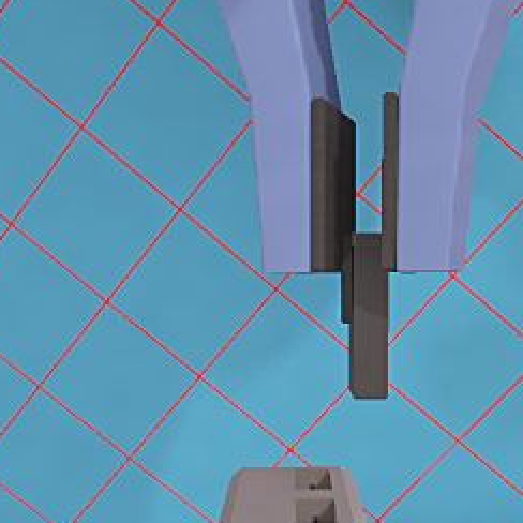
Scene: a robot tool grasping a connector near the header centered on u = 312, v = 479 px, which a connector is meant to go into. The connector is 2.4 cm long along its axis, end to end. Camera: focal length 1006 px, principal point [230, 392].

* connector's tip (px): [367, 394]
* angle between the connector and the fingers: 0 degrees
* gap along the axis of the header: 11.4 mm
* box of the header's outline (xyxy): [294, 469, 332, 489]
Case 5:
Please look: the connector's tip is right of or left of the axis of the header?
right
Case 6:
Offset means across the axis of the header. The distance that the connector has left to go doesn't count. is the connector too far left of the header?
no
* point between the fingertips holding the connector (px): [367, 272]
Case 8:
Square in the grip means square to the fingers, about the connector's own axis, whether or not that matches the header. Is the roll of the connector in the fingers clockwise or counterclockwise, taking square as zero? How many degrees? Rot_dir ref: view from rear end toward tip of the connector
counterclockwise, 15 degrees
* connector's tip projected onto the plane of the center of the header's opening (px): [366, 469]
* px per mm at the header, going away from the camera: 1.5
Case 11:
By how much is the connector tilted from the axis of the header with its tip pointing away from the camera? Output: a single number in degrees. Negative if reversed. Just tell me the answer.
-2
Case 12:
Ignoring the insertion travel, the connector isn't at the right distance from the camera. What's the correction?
Bring it closer to the camera.
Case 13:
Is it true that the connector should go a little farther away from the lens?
No
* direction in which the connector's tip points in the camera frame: [0.01, 0.99, 0.11]
